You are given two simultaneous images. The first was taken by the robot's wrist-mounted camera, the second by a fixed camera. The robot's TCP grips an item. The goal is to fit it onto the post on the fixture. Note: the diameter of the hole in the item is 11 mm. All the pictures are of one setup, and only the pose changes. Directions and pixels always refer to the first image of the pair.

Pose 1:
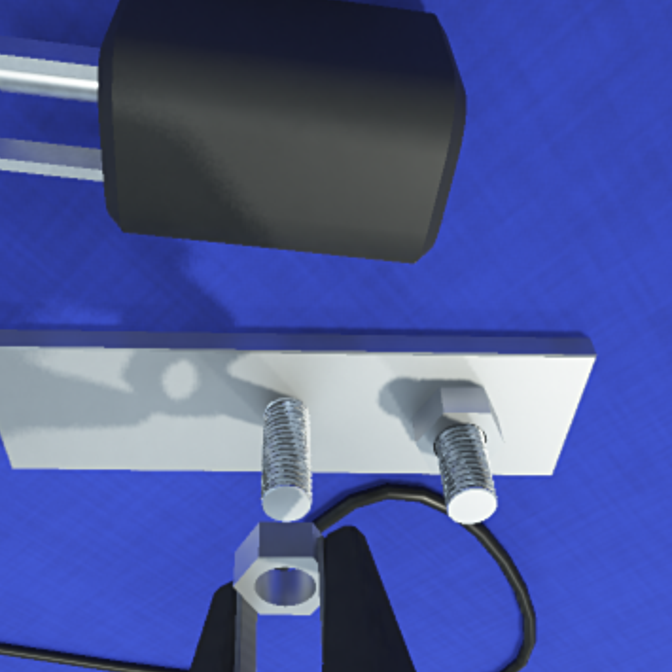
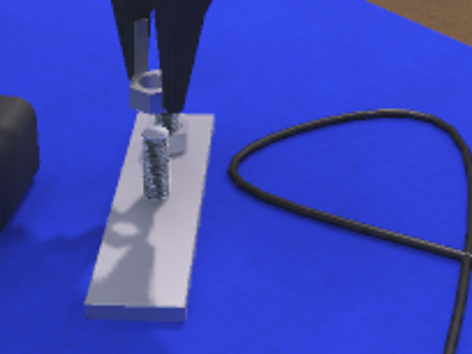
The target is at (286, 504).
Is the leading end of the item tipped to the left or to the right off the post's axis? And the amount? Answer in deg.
0 deg
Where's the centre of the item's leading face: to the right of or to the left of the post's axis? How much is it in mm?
0 mm
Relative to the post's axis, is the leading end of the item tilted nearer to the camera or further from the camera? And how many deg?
0 deg
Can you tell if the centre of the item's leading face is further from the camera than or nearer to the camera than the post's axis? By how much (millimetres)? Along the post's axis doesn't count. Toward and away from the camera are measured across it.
0 mm
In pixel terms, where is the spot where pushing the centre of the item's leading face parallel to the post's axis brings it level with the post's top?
(286, 504)

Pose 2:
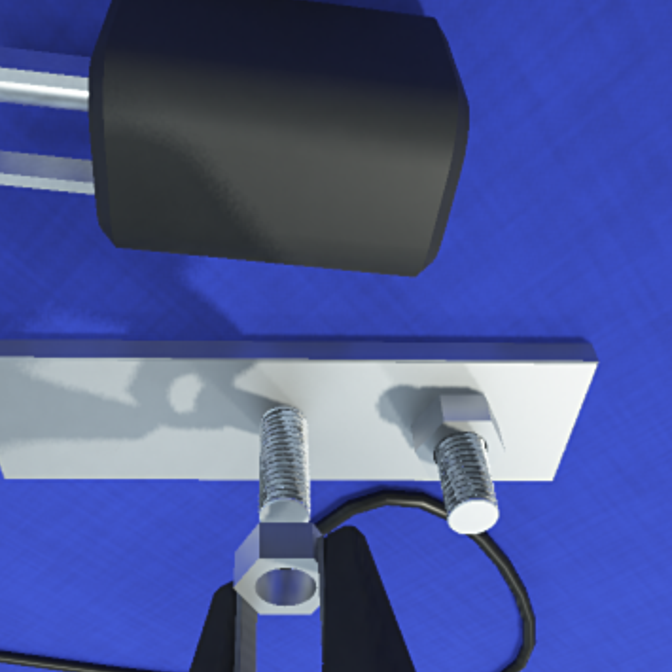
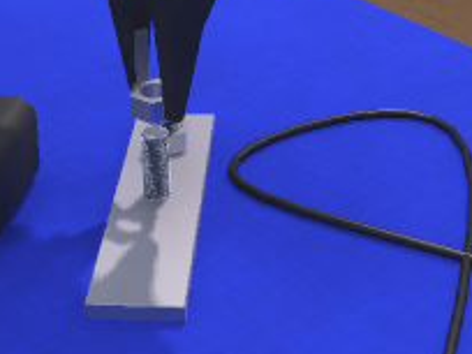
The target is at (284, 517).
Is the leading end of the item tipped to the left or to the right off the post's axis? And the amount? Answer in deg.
0 deg
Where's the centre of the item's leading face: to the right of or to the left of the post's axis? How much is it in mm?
0 mm
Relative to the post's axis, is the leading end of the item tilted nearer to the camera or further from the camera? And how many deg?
0 deg
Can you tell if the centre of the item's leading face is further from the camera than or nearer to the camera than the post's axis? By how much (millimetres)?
0 mm
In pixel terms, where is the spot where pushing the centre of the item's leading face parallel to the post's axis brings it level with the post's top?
(285, 518)

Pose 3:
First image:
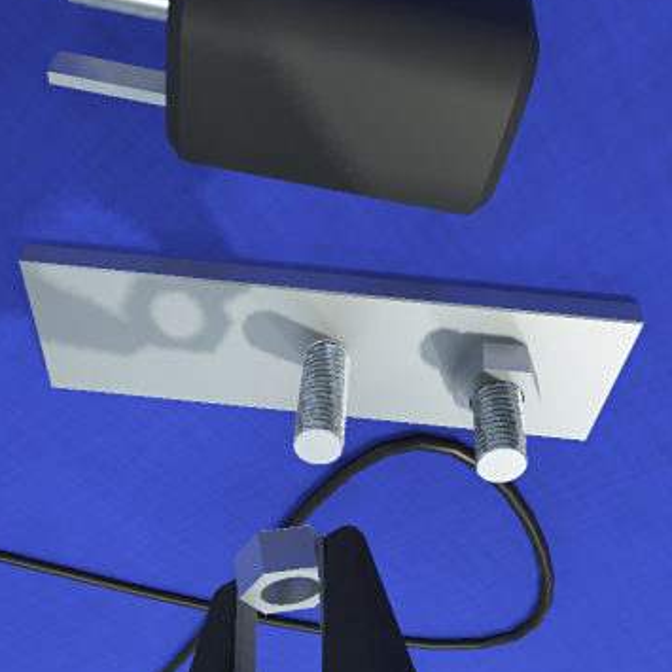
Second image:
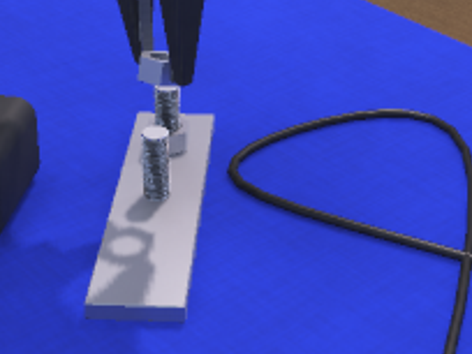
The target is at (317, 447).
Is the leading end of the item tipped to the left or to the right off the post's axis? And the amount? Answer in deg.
Left, 15 deg
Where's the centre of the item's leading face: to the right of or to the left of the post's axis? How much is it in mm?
Left, 4 mm
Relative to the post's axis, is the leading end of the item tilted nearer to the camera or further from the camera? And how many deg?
Nearer, 7 deg
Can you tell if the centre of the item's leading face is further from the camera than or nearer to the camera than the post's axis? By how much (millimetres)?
Further, 3 mm
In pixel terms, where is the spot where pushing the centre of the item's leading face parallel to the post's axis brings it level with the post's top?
(294, 457)

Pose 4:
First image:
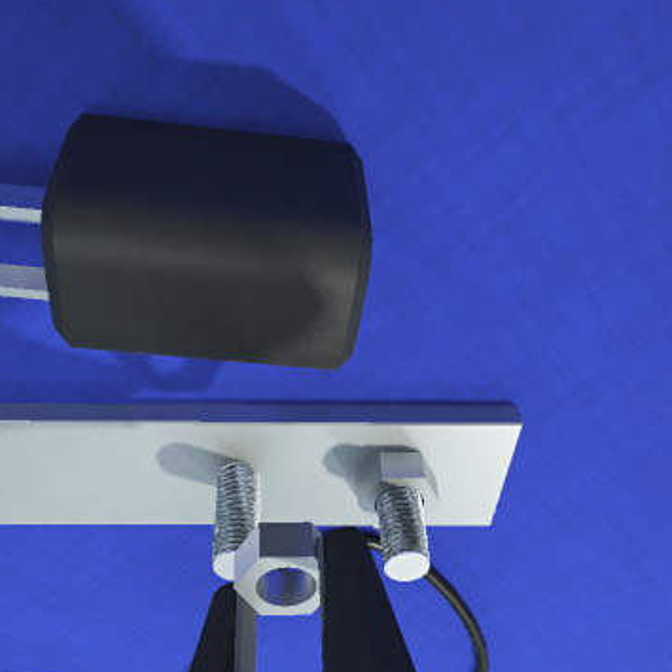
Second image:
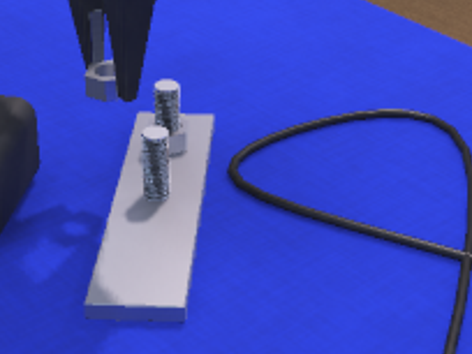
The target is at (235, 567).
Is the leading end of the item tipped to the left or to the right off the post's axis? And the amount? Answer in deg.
Left, 2 deg
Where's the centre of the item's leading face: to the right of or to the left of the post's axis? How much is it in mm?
Right, 10 mm
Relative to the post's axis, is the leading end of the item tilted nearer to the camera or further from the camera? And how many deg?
Further, 1 deg
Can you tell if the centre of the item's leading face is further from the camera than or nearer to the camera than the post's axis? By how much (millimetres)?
Nearer, 17 mm
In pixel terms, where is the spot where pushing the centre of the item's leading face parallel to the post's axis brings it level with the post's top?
(284, 510)
